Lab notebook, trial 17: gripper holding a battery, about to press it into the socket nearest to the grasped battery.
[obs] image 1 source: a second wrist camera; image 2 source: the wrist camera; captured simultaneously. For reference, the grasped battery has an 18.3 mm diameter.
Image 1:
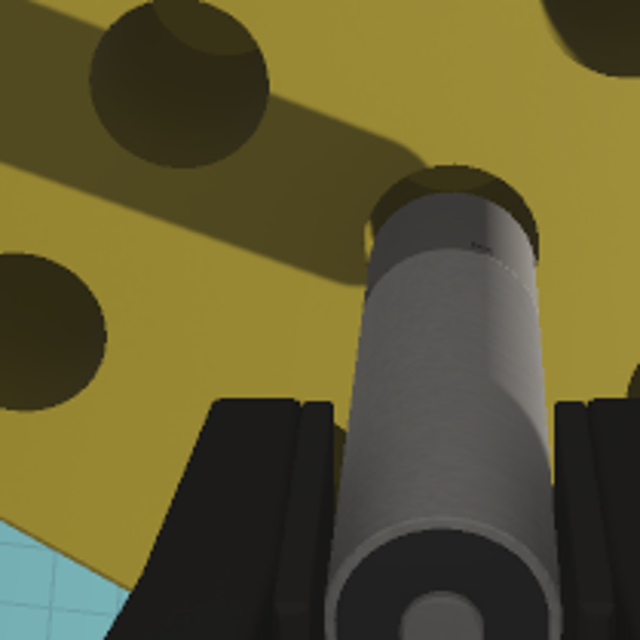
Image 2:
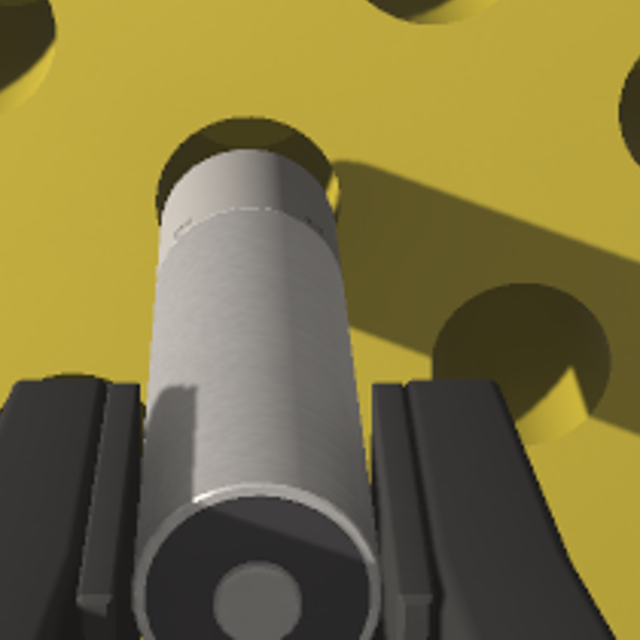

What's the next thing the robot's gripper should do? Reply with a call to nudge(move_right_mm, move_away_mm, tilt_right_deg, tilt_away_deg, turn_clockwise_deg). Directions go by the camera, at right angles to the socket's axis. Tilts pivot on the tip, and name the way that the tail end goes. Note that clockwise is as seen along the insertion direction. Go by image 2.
nudge(0.0, -0.3, -1, 0, 0)
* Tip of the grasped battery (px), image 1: [451, 268]
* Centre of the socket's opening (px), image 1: [451, 247]
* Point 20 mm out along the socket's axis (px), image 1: [451, 326]
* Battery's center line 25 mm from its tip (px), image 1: [448, 376]
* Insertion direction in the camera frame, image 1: [0.01, -0.25, 0.97]
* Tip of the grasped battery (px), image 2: [247, 229]
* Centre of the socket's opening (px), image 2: [248, 203]
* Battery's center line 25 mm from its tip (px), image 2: [250, 340]
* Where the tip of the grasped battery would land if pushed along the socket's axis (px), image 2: [247, 205]
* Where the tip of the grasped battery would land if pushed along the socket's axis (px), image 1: [451, 245]
